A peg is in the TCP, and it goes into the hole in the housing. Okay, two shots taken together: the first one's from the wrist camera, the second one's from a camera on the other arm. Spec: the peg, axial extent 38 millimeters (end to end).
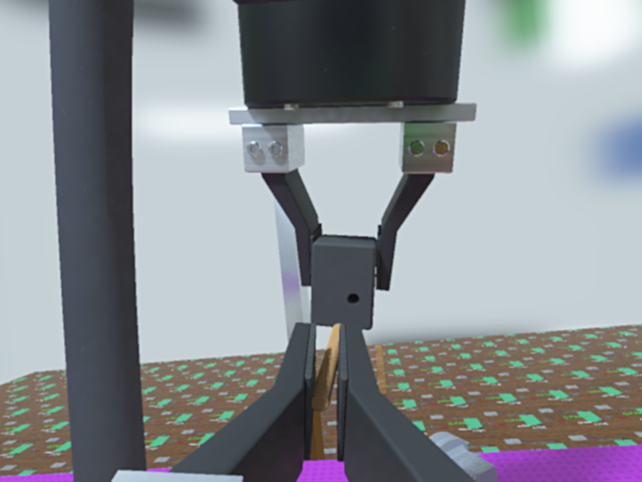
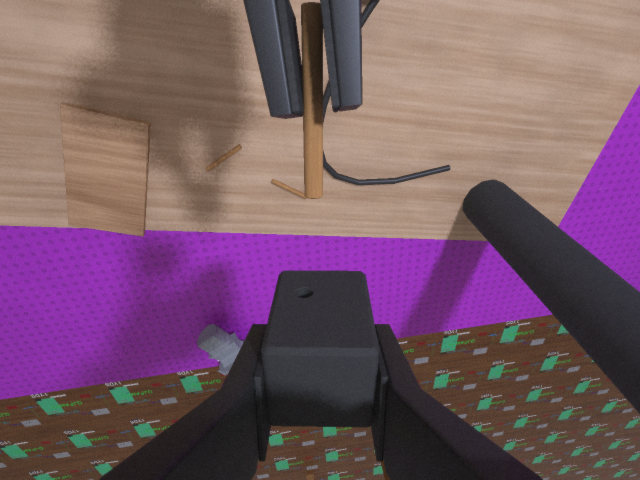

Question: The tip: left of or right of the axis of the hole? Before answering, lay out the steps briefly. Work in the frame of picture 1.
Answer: Tip at (339, 329), hole at (353, 299)
Gap along the axis ≈ 24.6 mm
Pushed straight in, it lands at (346, 304)
Its miss has a component of 5.7 px left
Scale that way ≈ 2.66 px/mm
Offset = 5.7 / 2.66 = 2.1 mm
=> Left

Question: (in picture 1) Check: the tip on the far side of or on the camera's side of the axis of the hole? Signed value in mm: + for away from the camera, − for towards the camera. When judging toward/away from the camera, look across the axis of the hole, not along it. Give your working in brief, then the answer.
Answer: Picture 1: tip at (339, 329), hole at (353, 299)
Picture 2: tip at (313, 196), hole at (304, 292)
Let g be the gap along the axis, d the offset away from picture 1's camera, and s the offset to the right in picture 1
s ≈ -2.1 mm
In picture 1 it looks 10.2 mm out along the axis: 0.32 g + 0.95 d + 0.02 s = 10.2
In picture 2 it looks 21.7 mm out along the axis: 0.84 g + 0.53 d + 0.15 s = 21.7
Solving: g = 24.6 mm, d = 2.5 mm
=> 2.5

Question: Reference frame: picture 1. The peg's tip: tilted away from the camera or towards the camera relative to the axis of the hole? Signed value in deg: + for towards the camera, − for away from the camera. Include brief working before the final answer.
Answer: If it were straight, the peg would be seen about 23° from end-on
It's seen about 25° from end-on
Its rear end leans 25 - 23 = 2° away from the camera, so its tip points towards the camera
=> 2
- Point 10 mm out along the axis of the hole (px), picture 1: (351, 308)
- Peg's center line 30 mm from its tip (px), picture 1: (324, 383)
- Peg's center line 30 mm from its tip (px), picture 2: (312, 50)
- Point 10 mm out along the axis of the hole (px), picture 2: (303, 257)
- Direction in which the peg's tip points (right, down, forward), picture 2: [0.00, 0.92, 0.39]
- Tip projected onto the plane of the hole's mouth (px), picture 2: (314, 287)
